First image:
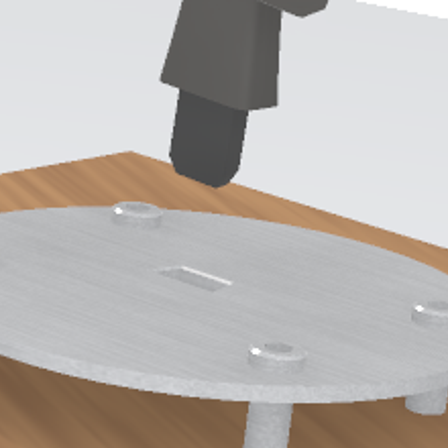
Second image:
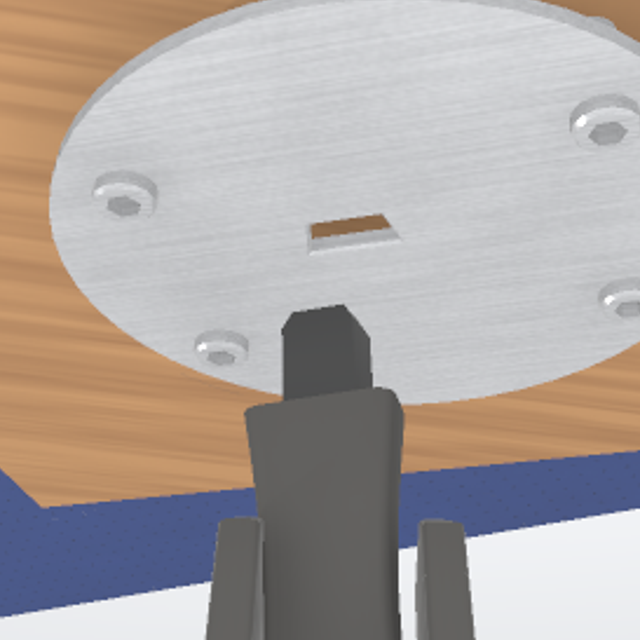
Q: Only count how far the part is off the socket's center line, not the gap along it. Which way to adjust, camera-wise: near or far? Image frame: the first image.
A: Near.

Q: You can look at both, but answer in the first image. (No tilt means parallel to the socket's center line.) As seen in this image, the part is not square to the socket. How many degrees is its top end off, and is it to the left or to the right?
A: 2 degrees, to the right

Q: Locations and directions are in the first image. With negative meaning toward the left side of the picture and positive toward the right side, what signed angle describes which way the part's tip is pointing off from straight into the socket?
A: -2°

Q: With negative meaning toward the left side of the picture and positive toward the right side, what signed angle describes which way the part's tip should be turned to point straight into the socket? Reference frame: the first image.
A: +2°

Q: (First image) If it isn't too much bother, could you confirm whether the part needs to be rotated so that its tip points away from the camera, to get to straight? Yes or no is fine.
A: No

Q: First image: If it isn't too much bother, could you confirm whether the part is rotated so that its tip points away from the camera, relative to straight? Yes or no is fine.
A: Yes

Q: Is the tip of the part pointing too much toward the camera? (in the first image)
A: No
